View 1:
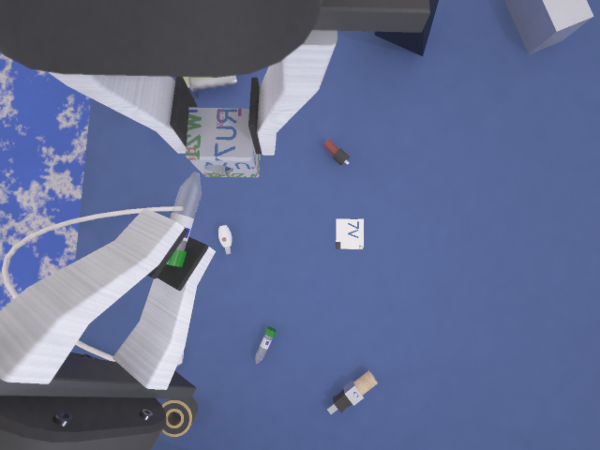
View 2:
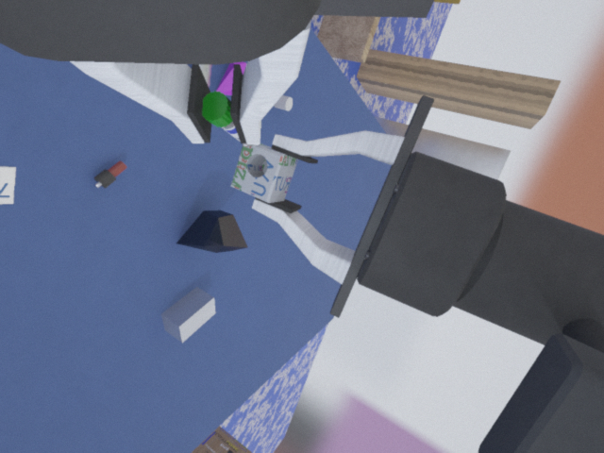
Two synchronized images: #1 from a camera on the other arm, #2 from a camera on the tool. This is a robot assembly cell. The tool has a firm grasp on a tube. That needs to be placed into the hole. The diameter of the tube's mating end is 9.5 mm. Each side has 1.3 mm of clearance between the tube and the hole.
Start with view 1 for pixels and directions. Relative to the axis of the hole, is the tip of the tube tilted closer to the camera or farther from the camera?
Closer
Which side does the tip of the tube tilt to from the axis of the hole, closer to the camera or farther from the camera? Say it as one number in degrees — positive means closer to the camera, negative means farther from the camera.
4
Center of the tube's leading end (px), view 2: (256, 143)
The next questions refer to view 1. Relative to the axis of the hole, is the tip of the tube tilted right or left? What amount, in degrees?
Right, 13 degrees
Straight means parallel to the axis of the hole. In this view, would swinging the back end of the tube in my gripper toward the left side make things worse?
Yes
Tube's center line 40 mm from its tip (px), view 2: (215, 107)
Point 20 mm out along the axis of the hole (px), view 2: (235, 163)
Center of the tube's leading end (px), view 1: (196, 172)
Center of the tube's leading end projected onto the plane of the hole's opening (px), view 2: (257, 143)
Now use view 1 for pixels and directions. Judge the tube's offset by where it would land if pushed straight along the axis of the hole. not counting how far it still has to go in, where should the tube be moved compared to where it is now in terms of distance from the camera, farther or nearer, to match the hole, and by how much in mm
nearer, 6.5 mm
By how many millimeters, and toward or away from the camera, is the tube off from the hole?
6.5 mm away from the camera.
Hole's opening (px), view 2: (256, 165)
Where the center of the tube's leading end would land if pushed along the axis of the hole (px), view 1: (196, 171)
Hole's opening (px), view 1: (219, 169)
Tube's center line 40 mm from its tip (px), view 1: (168, 260)
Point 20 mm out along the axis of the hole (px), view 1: (216, 215)
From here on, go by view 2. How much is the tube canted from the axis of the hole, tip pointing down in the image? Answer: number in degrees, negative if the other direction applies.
13
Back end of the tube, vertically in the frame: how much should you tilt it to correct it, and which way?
13°, down
